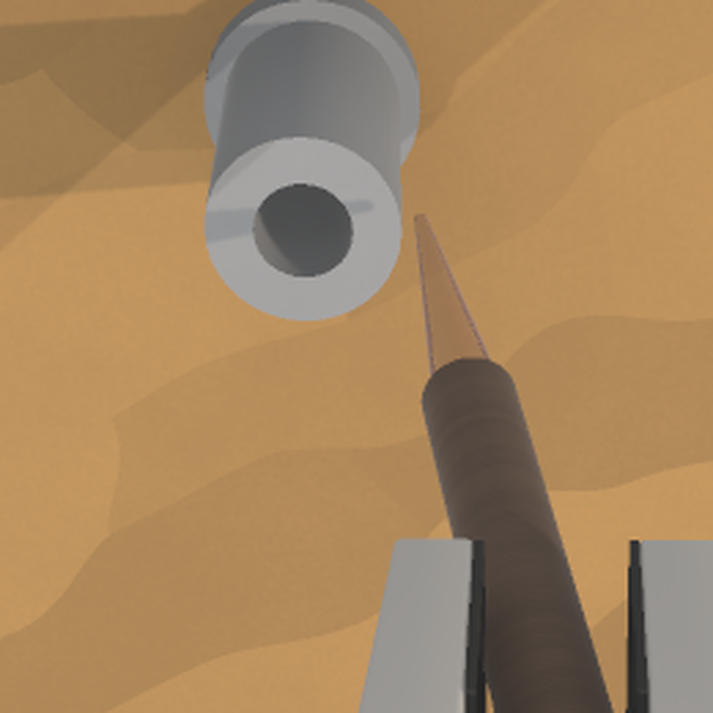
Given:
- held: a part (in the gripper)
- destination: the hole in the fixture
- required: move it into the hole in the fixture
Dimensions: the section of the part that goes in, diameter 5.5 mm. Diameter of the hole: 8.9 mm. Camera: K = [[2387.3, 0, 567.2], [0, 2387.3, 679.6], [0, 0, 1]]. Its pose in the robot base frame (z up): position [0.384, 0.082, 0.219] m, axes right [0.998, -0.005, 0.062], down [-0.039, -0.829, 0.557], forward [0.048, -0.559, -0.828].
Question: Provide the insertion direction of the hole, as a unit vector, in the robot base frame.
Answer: [0.00, 0.00, -1.00]

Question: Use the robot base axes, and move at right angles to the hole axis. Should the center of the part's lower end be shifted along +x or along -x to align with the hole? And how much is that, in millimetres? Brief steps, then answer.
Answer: Move right ≈ -10.3 mm, along [1.00, -0.08, 0.00]
Move to the far side ≈ 3.2 mm, along [-0.08, -1.00, 0.00]
x: -10.3 × 1.0 + 3.2 × -0.08 = -10.6 mm
Answer: 10.6 mm -x

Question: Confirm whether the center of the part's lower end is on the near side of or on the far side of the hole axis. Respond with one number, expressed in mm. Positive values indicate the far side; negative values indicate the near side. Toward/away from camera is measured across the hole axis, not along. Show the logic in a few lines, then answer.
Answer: Tip at (420, 219), hole at (303, 231)
Gap along the axis ≈ 3.8 mm
Pushed straight in, it lands at (420, 202)
Its miss has a component of 34.0 px to the near side
Scale that way ≈ 10.53 px/mm
Offset = 34.0 / 10.53 = 3.2 mm
Answer: -3.2

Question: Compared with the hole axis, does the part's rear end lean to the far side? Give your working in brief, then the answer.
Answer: Tip at (420, 219)
50 mm back along its center line: (505, 535)
If it were straight, that would be at (428, 502)
The difference has a component of 33.6 px to the far side
At about 12.29 px/mm, that's 33.6 / 12.29 = 2.7 mm
Its rear end leans asin(2.7 / 50) = 3° that way, so its tip points to the near side
Answer: yes

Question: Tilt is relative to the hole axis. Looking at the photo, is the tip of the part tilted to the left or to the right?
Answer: To the left.

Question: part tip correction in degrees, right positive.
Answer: 6

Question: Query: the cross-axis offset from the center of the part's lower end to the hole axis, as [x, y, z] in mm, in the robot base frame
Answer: [-10.5, -2.4, 0.0]

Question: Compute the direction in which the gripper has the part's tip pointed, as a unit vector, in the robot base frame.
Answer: [-0.11, 0.06, -0.99]

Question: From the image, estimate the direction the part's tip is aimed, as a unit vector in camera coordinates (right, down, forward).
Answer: [-0.17, -0.60, 0.78]

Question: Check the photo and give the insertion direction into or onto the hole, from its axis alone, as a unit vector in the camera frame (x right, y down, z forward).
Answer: [-0.06, -0.56, 0.83]

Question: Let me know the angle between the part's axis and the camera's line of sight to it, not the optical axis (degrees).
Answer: 27
